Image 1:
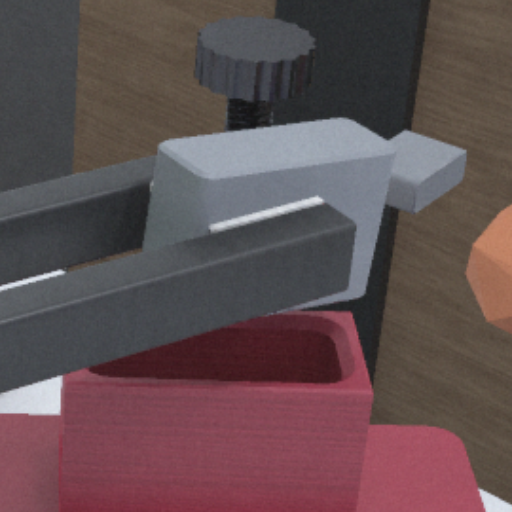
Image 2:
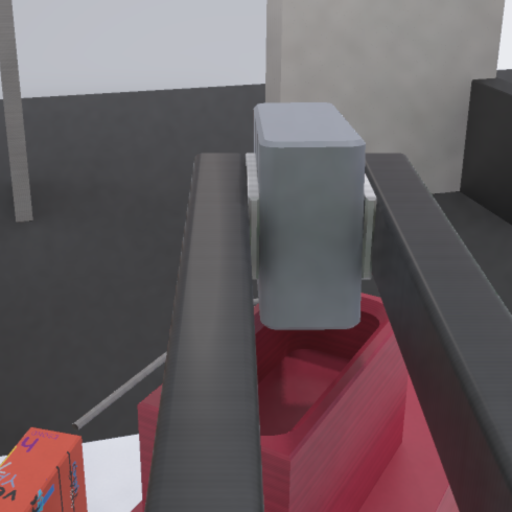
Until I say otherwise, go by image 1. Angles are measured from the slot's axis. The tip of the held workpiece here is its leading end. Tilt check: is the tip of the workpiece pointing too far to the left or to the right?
left
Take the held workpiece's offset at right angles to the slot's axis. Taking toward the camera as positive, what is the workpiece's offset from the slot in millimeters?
-2 mm
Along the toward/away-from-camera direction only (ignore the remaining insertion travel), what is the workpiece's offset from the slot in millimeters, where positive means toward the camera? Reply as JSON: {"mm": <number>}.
{"mm": -2}
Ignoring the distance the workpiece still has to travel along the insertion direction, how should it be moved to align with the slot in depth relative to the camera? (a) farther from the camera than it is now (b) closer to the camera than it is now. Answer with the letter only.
b
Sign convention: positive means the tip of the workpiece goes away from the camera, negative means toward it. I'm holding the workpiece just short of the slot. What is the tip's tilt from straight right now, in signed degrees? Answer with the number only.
-4.3
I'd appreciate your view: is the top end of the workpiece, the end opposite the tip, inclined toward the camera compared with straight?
No
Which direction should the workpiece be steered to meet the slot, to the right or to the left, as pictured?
It should be steered to the left.
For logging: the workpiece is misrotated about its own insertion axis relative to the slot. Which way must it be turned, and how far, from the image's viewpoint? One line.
clockwise 30.5 degrees
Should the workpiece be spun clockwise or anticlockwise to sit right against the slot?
clockwise
